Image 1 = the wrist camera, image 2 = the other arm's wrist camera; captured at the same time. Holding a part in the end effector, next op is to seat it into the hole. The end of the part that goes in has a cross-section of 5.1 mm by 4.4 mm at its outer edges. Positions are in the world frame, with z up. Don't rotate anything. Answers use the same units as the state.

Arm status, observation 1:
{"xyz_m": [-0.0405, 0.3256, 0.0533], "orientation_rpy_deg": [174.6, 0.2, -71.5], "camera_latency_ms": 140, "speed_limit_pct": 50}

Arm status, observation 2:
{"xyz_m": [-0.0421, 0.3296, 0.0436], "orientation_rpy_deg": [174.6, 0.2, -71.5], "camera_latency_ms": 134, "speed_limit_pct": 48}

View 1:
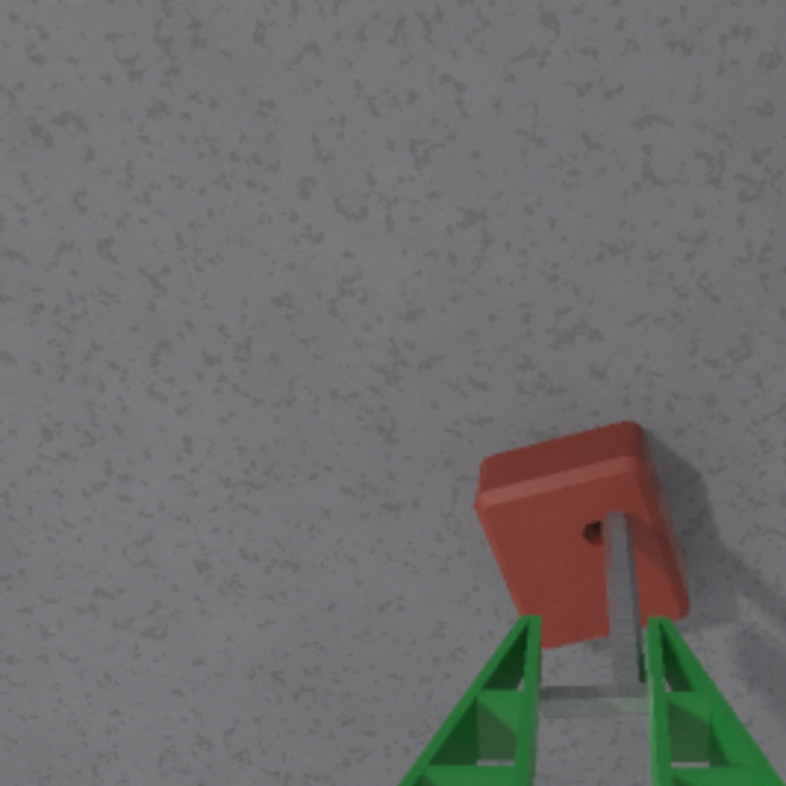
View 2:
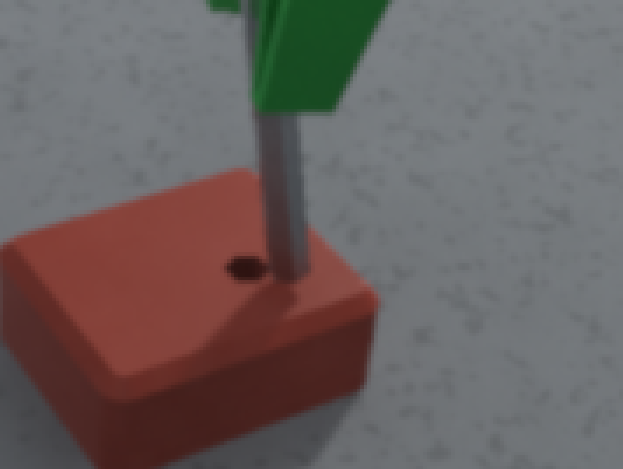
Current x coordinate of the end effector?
-0.0421 m
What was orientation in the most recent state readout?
[174.6, 0.2, -71.5]
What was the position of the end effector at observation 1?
[-0.0405, 0.3256, 0.0533]
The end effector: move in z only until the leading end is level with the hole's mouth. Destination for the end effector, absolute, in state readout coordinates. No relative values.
[-0.0421, 0.3296, 0.0419]
